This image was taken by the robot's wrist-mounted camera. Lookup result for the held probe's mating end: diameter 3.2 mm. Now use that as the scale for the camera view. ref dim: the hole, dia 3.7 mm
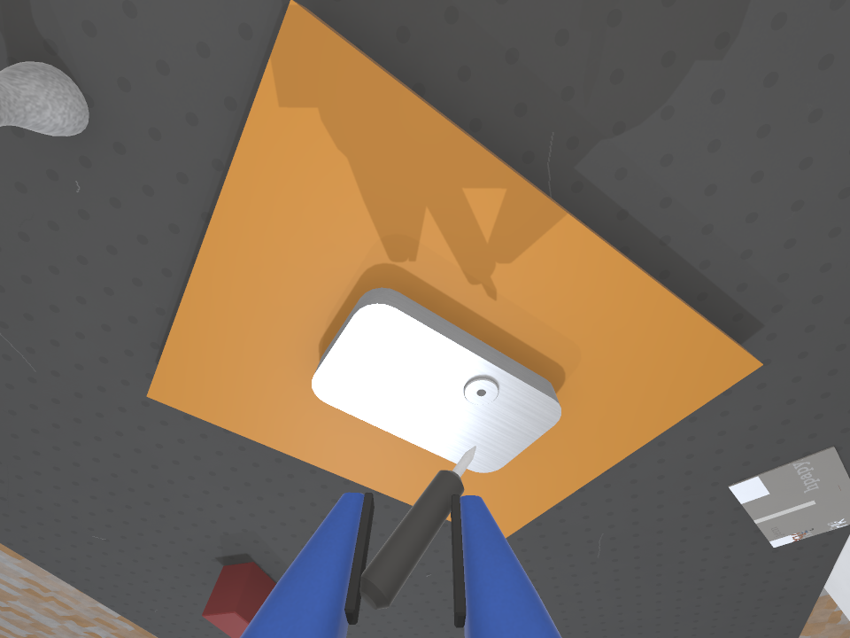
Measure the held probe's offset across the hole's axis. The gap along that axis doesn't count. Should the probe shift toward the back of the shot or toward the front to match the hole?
Toward the back
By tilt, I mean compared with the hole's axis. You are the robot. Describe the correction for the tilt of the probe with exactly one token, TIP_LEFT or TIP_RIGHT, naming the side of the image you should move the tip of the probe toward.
TIP_LEFT
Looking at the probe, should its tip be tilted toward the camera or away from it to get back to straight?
toward
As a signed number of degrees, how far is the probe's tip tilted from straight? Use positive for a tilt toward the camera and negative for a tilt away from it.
-6.0°
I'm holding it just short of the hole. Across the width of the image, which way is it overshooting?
To the left.
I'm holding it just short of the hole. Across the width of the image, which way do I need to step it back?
To the right.
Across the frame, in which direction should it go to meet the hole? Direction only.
right
